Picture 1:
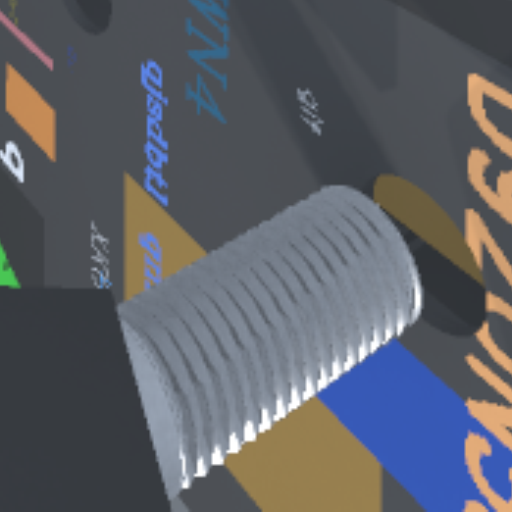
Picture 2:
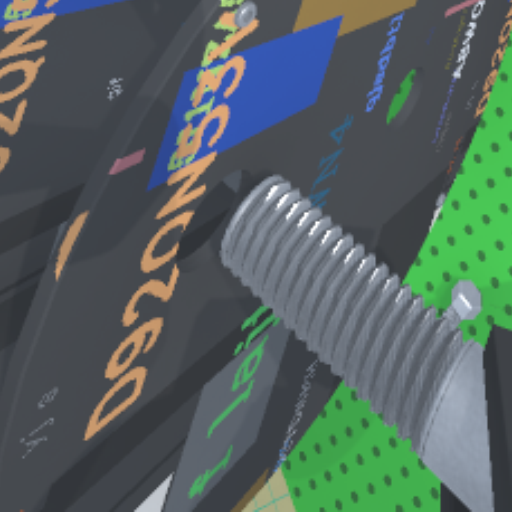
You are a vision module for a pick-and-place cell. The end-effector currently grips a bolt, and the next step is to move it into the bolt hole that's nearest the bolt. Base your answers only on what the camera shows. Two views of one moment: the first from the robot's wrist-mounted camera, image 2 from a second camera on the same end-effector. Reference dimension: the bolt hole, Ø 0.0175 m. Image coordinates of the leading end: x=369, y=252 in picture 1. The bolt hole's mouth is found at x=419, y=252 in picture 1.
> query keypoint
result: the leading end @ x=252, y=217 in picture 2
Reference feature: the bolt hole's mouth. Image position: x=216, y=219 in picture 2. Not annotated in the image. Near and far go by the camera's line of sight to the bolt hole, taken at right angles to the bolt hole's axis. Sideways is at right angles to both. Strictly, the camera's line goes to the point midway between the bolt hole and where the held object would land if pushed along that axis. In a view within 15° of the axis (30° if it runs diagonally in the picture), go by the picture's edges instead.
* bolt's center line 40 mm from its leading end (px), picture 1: x=154, y=388
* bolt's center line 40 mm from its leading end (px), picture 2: x=431, y=381
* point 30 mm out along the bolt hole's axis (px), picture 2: x=342, y=336
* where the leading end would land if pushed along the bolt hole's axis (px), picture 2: x=235, y=202
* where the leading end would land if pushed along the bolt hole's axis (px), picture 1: x=389, y=238

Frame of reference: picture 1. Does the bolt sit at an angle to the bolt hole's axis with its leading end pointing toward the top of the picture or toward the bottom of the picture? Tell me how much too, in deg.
down, 1 degree

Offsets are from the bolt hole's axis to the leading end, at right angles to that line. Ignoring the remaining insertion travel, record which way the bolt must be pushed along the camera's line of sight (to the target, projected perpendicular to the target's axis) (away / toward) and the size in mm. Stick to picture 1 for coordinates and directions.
Toward, 4 mm
